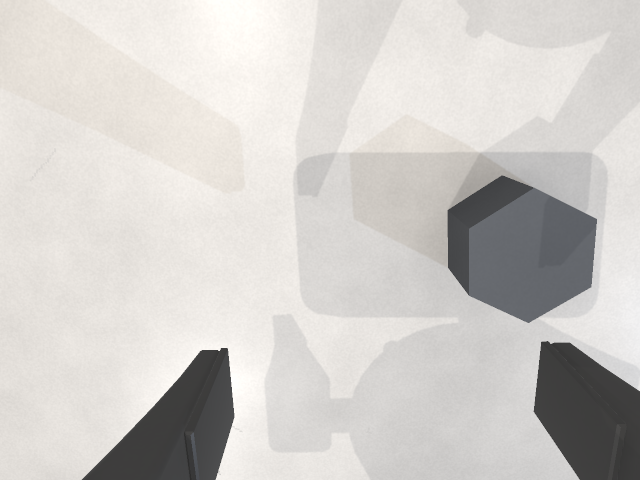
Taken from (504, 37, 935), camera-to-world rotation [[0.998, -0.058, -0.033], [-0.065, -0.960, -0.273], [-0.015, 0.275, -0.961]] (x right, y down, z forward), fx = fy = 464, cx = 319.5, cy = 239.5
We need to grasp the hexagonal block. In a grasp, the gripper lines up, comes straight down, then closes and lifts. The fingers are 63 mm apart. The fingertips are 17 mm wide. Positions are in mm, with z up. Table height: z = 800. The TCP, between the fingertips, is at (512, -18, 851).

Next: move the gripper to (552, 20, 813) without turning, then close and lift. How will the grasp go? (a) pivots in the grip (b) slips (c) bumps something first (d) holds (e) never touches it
b

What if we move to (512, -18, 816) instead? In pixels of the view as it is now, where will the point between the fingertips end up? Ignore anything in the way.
(368, 309)

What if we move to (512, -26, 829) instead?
(373, 357)
